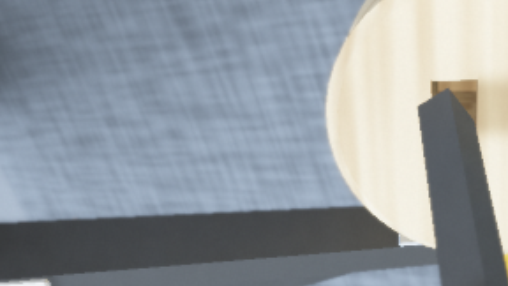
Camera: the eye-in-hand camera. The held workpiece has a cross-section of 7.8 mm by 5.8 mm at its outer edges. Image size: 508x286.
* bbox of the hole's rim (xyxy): [432, 81, 476, 133]

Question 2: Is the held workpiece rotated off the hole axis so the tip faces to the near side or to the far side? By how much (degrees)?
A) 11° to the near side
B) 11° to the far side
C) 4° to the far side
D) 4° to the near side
A

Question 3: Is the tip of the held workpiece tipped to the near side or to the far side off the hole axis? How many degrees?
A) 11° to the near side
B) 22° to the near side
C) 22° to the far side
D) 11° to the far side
A
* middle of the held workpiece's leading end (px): (446, 113)
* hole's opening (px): (454, 107)

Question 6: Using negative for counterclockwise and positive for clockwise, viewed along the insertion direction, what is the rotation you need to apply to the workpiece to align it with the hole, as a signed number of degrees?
+32°
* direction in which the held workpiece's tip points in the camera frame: [-0.10, -0.60, 0.79]
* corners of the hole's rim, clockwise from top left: (432, 81), (476, 81), (476, 133), (433, 133)

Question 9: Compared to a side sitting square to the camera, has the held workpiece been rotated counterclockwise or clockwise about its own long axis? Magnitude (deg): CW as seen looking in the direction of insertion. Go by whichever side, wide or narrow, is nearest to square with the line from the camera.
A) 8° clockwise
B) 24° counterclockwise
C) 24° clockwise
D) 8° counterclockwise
B
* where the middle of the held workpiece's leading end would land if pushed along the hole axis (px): (446, 109)

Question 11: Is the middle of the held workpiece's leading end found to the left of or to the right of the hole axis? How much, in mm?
left, 1.2 mm

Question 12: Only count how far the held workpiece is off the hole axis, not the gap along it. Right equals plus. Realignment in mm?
1.2 mm

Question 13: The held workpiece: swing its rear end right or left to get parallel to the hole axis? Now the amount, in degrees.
left, 8°

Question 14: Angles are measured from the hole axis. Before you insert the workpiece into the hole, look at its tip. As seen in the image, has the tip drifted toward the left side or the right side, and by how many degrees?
The left side, 8 degrees
